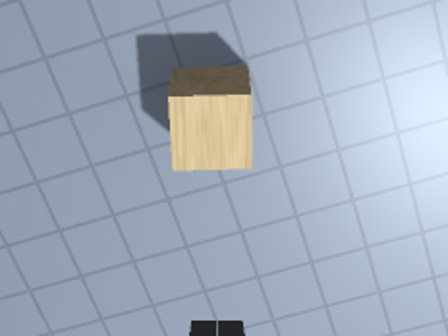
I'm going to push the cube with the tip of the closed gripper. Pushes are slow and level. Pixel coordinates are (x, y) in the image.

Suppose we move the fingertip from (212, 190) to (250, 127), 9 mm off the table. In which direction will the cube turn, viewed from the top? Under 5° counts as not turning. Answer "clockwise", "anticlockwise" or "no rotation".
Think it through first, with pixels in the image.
In the image, it goes mostly up.
The center of mass is at (211, 117). Projected to the push's height, it's at (211, 112).
The push's line passes right of the center of mass.
Pushing up, right of the center of mass, turns it counterclockwise.
Answer: anticlockwise
